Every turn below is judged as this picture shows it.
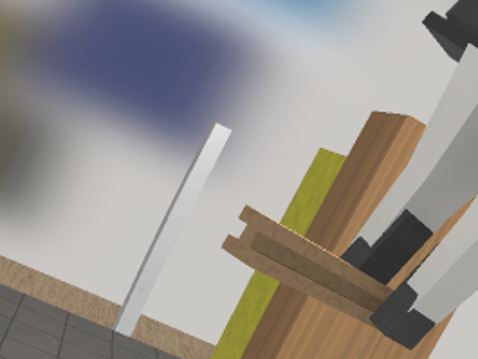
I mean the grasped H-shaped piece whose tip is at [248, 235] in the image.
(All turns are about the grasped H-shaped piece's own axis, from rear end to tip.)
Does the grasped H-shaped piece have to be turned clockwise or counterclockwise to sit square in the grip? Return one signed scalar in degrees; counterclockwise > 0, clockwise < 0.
-12
